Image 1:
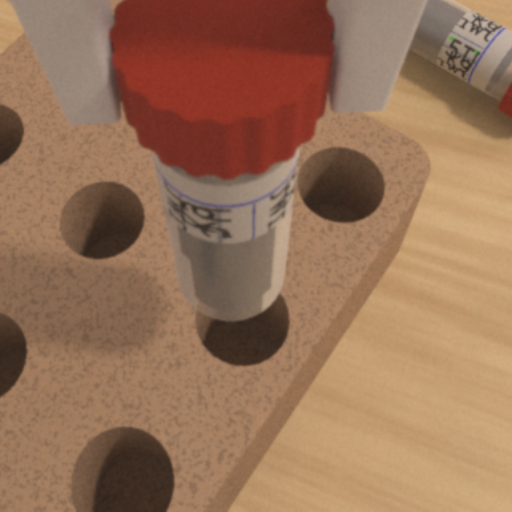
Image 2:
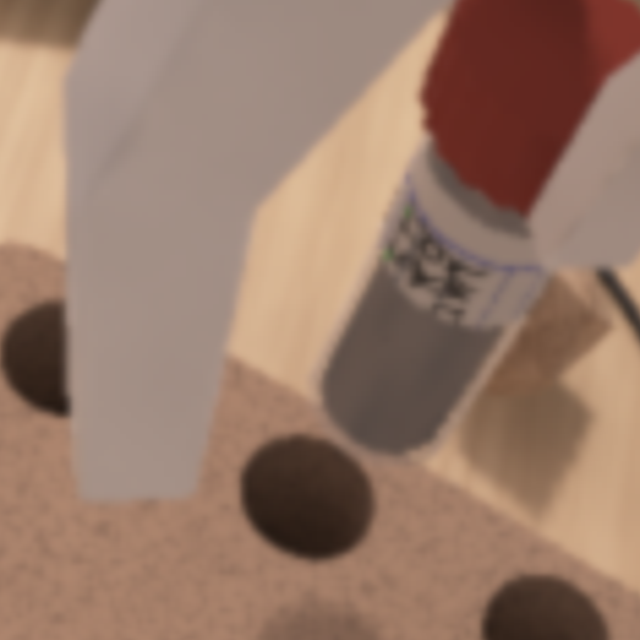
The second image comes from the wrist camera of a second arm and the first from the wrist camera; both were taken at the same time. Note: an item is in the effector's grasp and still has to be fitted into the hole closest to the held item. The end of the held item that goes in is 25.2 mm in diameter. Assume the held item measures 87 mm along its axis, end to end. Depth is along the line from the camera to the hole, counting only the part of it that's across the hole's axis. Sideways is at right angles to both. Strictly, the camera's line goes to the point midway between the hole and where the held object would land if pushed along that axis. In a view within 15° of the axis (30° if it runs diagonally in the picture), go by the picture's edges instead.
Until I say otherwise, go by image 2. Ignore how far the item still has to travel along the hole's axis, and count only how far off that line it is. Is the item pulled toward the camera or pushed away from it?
pulled

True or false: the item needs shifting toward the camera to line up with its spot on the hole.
False

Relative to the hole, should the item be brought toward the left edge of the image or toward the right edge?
It should be brought toward the left edge.

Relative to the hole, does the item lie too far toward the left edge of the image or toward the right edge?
It lies too far toward the right edge.
